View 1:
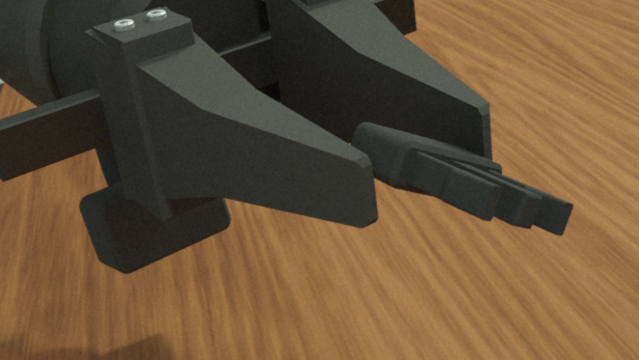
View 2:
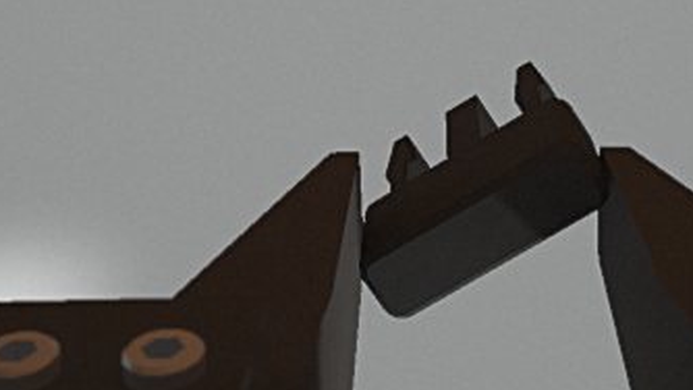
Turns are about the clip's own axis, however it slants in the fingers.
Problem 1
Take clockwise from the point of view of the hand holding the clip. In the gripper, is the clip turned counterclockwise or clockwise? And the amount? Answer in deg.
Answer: 31 degrees counterclockwise
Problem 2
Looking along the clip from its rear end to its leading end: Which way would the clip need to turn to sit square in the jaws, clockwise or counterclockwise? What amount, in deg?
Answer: 31 degrees clockwise
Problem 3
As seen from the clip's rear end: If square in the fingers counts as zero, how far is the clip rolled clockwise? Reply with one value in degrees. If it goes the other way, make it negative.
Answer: -31
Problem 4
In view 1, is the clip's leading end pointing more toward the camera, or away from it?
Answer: Toward
